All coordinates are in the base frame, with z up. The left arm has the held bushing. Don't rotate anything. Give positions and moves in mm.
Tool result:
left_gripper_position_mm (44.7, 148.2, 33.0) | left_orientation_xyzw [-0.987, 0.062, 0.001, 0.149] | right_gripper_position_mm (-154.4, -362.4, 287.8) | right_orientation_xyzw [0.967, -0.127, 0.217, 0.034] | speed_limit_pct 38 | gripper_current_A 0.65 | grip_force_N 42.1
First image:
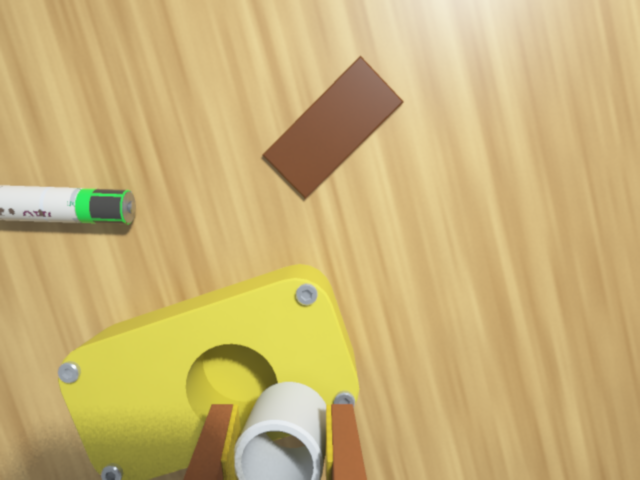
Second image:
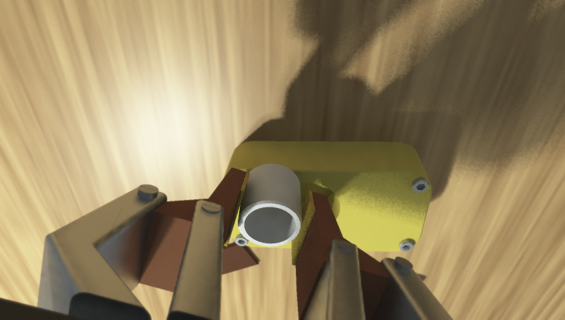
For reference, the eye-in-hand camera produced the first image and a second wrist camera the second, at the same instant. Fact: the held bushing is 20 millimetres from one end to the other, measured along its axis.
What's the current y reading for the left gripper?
148.2 mm
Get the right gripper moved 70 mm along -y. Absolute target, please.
(-154.4, -432.4, 287.8)
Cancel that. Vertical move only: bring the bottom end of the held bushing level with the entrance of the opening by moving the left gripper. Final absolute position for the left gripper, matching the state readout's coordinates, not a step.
(44.7, 148.2, 30.6)
